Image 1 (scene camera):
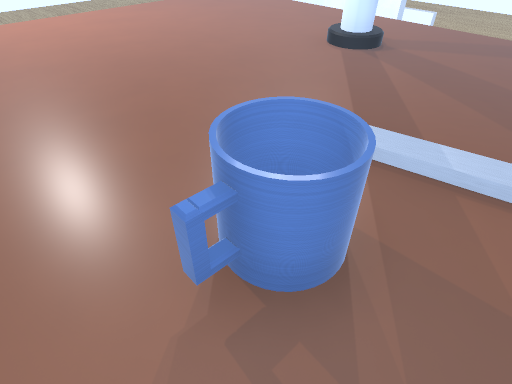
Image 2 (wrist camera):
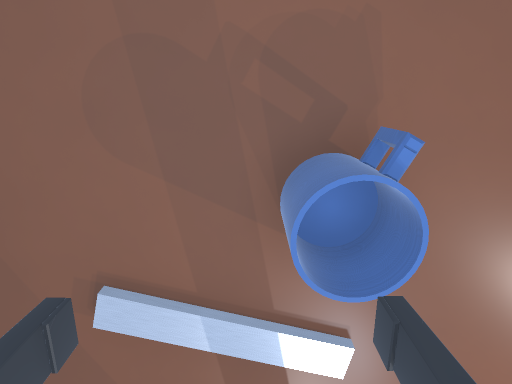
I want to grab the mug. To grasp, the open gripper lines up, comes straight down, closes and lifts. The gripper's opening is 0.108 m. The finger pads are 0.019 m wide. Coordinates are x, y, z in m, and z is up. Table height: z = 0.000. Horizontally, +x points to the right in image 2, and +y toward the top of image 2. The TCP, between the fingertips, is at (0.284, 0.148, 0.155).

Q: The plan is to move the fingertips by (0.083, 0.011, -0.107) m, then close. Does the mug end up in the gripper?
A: Yes.

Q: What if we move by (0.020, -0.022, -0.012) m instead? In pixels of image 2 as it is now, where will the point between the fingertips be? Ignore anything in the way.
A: (278, 347)

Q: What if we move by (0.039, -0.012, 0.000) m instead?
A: (331, 347)

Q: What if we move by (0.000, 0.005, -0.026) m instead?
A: (230, 271)

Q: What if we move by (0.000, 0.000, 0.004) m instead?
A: (224, 327)
